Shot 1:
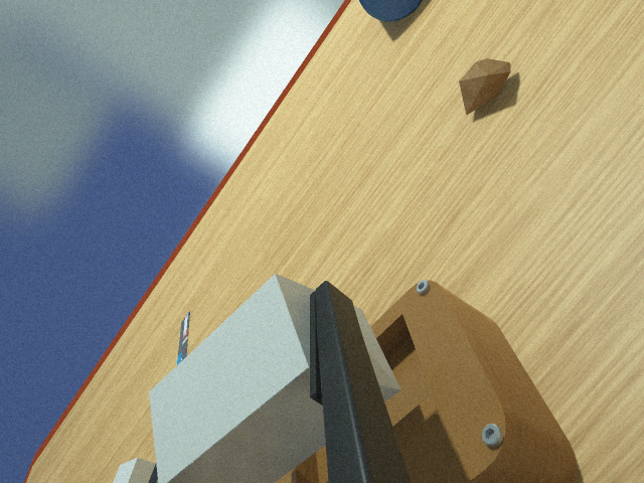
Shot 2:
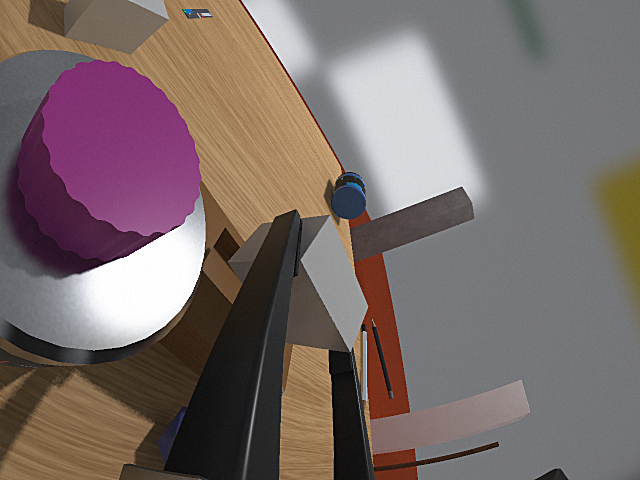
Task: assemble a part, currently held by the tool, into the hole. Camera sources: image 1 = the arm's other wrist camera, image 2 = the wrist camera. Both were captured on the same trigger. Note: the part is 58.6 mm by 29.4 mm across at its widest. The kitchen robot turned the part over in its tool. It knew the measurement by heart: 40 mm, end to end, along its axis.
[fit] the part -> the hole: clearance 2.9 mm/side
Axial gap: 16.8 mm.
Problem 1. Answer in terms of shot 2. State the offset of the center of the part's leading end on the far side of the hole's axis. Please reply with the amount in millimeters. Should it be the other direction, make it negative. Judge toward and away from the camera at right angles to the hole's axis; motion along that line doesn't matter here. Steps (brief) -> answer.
Shot 2: leading end at (272, 286), hole at (248, 289)
Shot 1: leading end at (314, 398), hole at (351, 407)
Let g be the gap along the axis, d the offset away from shot 2's camera, and s the offset downward in shot 2
s ≈ 2.3 mm
In shot 2 it looks 12.2 mm out along the axis: 0.83 g + 0.56 d = 12.2
In shot 1 it looks 2.3 mm across the axis (down is positive): -0.97 d - 0.24 s = 2.3
Solving: g = 16.7 mm, d = -2.9 mm
So: -2.9
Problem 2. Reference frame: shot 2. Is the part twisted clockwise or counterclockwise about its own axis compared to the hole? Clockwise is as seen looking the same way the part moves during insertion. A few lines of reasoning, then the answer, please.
Across its leading end, its midline runs from (258, 307) to (285, 267)
Matched to the hole, that would run from (258, 307) to (285, 266)
So it's rolled about 2° clockwise
So: clockwise
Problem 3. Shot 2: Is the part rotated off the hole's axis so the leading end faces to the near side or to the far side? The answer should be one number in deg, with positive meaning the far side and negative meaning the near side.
13
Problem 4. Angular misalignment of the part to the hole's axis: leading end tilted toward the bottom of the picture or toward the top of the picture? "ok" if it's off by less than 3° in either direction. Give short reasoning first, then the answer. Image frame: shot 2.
Leading end at (272, 286)
30 mm back along its center line: (322, 288)
If it were straight, that would be at (324, 269)
The difference has a component of 16.5 px toward the bottom of the picture
At about 2.13 px/mm, that's 16.5 / 2.13 = 7.7 mm
Its tail end leans asin(7.7 / 30) = 15° that way, so its leading end points toward the top of the picture
So: up
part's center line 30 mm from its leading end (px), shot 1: (244, 386)
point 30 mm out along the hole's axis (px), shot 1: (280, 374)
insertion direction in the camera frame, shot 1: [0.77, 0.49, 0.40]
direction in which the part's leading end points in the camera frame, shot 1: [0.64, 0.35, 0.68]
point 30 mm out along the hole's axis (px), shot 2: (295, 274)
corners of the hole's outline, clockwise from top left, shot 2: (225, 227), (284, 304), (274, 348), (200, 267)
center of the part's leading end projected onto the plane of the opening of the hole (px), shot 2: (247, 294)
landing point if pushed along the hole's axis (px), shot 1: (353, 416)
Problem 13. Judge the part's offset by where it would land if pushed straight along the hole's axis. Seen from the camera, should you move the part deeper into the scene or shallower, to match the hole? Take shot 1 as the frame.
Deeper
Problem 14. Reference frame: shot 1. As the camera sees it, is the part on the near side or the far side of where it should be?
the near side
